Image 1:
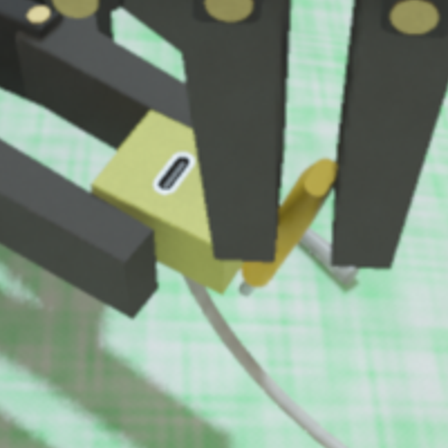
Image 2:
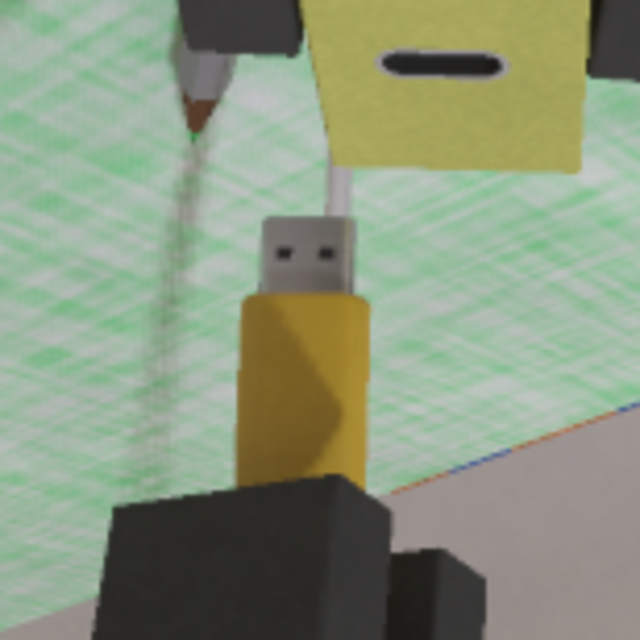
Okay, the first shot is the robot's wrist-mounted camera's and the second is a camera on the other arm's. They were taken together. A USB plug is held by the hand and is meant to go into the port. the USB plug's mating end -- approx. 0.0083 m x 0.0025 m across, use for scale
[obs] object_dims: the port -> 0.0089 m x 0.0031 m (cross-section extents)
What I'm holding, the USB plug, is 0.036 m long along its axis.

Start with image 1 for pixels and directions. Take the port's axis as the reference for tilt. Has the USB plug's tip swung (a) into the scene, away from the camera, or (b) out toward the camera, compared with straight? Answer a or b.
a
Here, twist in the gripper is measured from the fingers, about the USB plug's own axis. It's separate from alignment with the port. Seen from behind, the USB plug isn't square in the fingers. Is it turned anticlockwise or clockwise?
clockwise
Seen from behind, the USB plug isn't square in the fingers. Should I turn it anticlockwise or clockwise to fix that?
anticlockwise
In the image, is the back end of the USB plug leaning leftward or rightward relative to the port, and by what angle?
Rightward, 12.2°
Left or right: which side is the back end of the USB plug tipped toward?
Right
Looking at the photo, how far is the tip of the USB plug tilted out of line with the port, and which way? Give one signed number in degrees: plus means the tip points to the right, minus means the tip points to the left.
-12.2°
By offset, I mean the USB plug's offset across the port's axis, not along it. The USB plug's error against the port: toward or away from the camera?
Toward
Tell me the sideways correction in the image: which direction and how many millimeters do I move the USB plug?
Left, 14.7 mm
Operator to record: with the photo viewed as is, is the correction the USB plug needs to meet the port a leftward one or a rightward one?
Leftward
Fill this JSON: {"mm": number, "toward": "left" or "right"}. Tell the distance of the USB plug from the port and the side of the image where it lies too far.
{"mm": 14.7, "toward": "right"}
